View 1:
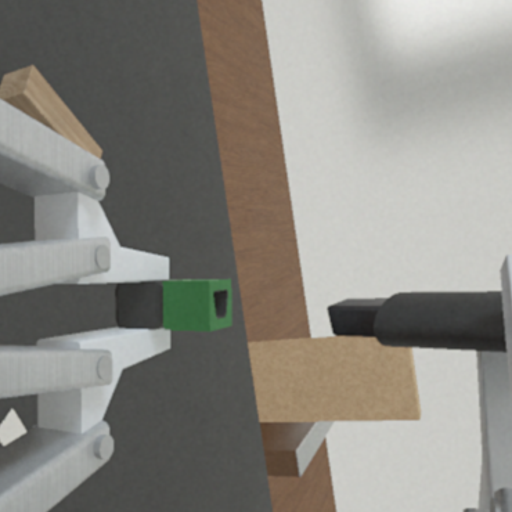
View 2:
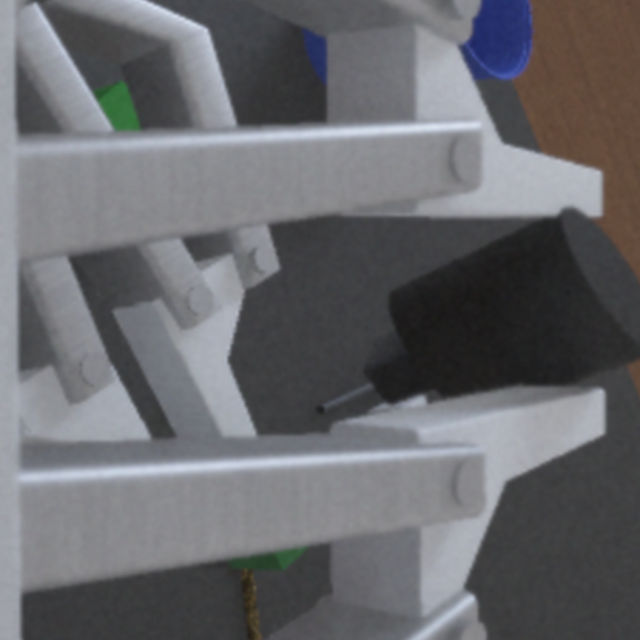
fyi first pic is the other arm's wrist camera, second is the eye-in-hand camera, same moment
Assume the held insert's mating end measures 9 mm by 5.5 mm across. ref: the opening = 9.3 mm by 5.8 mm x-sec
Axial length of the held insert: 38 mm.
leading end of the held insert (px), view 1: (338, 317)
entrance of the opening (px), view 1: (221, 304)
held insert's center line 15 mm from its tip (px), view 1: (431, 319)
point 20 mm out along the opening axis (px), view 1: (312, 304)
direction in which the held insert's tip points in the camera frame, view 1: [-0.75, 0.03, 0.66]
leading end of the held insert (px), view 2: (385, 376)
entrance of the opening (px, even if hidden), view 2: (288, 507)
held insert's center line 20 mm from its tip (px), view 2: (496, 330)
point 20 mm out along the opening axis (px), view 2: (393, 509)
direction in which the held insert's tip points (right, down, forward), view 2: [-0.74, 0.34, 0.59]
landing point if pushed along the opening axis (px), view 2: (230, 386)
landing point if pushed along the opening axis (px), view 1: (184, 314)
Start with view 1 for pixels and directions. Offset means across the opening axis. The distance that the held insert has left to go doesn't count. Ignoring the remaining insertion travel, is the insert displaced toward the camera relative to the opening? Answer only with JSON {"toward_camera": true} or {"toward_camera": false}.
{"toward_camera": true}
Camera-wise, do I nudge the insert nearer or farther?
farther
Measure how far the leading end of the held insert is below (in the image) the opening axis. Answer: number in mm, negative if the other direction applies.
2.3
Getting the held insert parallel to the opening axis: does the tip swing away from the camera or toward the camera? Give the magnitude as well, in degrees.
toward, 15 degrees
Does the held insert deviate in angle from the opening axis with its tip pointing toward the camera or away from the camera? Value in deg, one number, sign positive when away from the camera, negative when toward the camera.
15
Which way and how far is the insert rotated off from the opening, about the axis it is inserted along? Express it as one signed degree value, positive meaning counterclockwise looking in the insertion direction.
+6°
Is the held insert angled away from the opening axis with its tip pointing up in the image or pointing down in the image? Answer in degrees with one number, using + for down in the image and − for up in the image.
0
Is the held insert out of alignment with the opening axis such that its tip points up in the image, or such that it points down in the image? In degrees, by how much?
0 degrees
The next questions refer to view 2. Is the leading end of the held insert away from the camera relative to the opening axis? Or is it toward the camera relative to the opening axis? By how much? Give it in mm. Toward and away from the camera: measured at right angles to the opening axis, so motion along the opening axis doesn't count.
toward, 11.5 mm
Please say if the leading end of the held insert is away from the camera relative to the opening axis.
no
